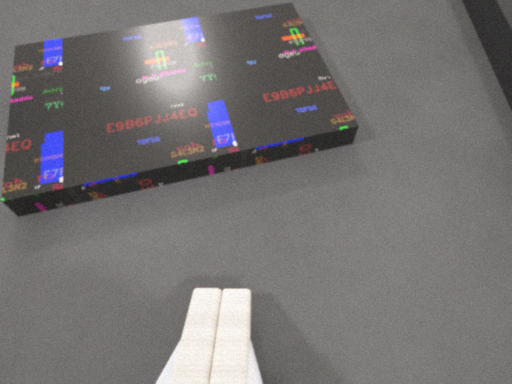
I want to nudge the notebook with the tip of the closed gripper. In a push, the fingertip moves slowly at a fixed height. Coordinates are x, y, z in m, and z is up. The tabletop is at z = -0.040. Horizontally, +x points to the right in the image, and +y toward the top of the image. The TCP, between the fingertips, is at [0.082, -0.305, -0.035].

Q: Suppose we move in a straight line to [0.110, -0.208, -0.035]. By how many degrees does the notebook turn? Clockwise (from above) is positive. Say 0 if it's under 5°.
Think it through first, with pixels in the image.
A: The push goes from [222, 300] to [296, 82].
In the image, it goes mostly up.
The center of mass is at [176, 92].
The push's line passes right of the center of mass.
Pushing up, right of the center of mass, turns it counterclockwise.
Answer: -27

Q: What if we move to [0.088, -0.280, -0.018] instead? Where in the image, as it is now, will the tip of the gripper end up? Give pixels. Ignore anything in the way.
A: [240, 203]

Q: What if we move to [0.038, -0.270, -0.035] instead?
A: [102, 203]
